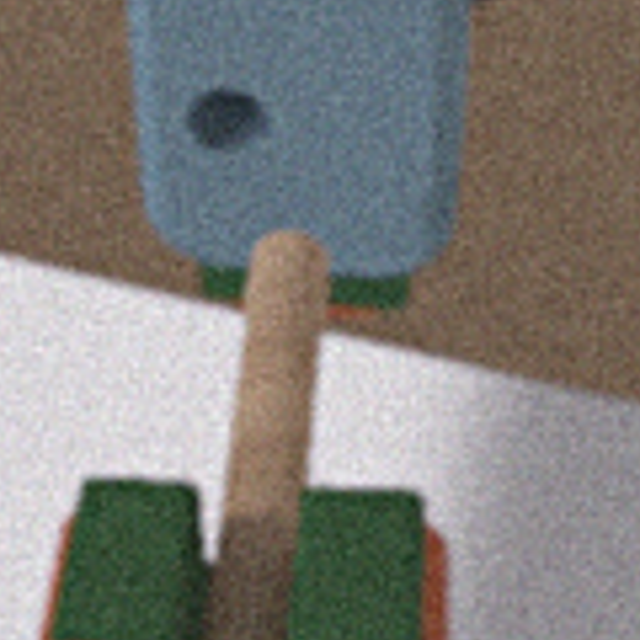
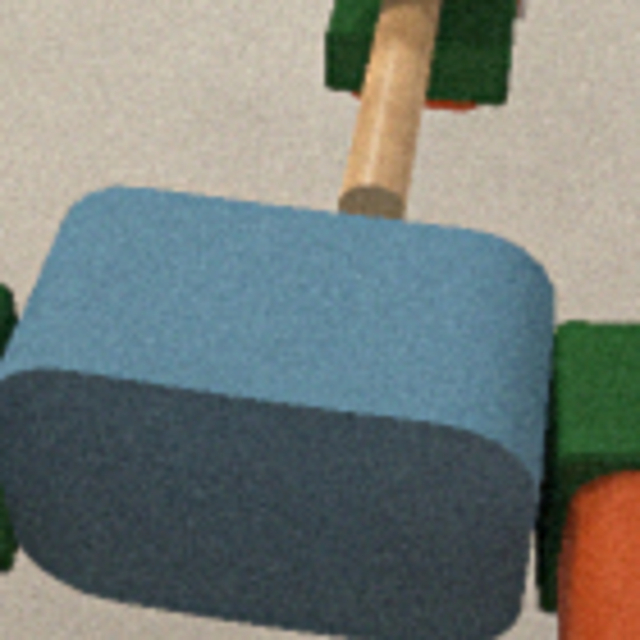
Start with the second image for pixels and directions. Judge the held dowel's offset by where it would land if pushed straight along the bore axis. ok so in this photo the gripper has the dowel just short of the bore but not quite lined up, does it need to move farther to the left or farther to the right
farther to the left
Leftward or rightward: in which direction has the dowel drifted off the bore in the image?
Rightward
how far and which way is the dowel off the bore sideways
3.1 mm right
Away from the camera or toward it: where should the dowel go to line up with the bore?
Toward it
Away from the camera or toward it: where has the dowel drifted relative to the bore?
Away from it
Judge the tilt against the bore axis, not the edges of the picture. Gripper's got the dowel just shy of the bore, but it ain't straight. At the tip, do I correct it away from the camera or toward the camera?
Away
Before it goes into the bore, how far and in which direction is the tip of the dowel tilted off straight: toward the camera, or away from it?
3° toward the camera
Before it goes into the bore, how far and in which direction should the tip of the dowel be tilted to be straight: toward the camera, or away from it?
3° away from the camera
